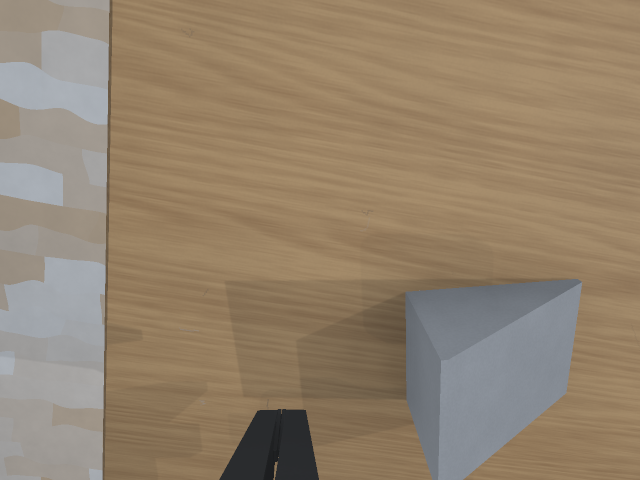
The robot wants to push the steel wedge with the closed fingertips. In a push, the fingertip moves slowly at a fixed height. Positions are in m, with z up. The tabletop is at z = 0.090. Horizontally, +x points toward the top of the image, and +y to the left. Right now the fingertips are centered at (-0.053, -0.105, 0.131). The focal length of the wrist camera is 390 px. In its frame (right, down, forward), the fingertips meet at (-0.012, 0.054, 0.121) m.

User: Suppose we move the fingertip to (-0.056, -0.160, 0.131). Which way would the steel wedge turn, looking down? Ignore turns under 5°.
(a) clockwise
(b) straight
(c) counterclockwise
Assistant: b
